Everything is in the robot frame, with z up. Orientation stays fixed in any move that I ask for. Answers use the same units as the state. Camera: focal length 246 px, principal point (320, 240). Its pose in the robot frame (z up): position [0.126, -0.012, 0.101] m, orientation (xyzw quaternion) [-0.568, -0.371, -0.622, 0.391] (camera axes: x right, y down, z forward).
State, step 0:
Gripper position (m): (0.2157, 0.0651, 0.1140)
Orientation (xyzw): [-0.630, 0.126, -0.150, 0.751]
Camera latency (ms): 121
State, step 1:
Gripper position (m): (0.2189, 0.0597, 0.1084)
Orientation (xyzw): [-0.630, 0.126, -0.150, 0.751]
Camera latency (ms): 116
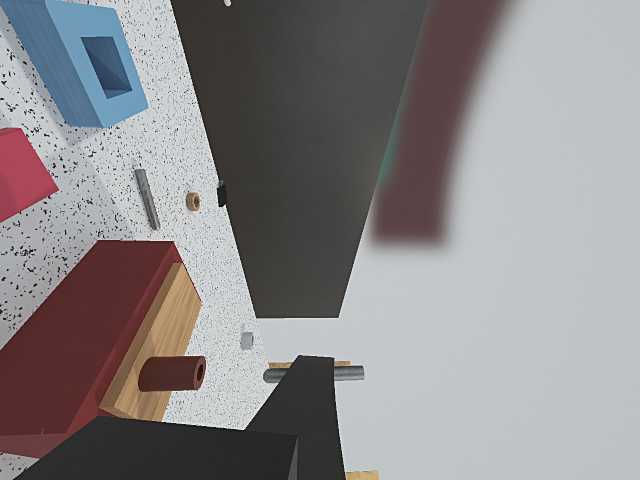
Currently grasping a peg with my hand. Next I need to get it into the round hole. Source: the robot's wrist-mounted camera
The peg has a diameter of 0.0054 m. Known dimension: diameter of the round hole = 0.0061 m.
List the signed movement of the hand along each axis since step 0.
(0.0032, -0.0054, -0.0056)
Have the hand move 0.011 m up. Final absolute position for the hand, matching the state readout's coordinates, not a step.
(0.2189, 0.0597, 0.1194)
